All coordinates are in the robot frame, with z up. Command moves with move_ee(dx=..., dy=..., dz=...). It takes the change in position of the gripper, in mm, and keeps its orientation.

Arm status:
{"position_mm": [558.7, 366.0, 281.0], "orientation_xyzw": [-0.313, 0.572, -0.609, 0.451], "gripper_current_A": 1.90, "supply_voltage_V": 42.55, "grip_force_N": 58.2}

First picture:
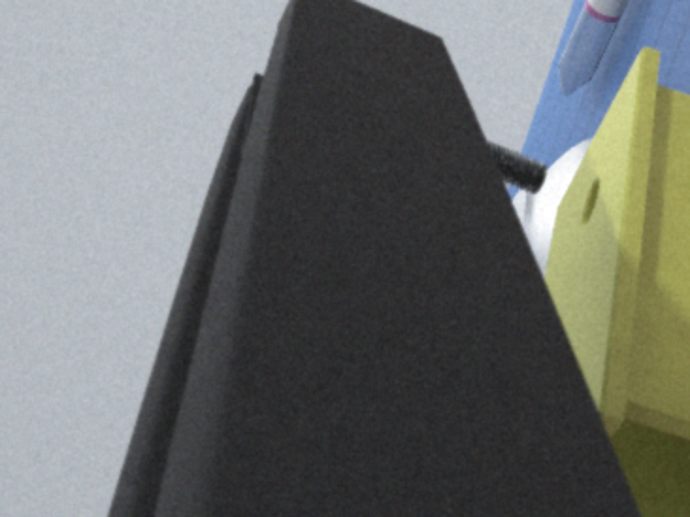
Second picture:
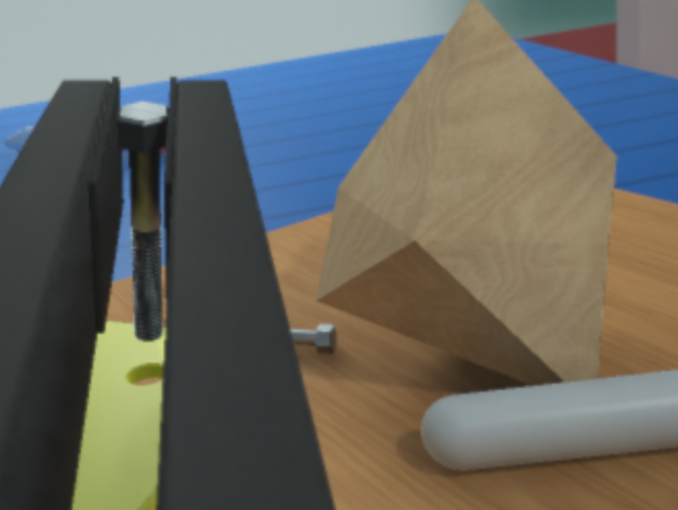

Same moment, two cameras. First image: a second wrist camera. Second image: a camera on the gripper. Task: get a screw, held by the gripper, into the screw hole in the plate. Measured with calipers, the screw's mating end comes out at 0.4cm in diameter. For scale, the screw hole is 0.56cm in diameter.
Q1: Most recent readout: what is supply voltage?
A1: 42.55 V
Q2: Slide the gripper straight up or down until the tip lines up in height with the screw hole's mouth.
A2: move_ee(dx=0.0, dy=0.0, dz=-6.8)
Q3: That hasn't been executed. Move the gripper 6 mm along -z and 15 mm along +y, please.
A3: move_ee(dx=0.0, dy=15.0, dz=-6.0)
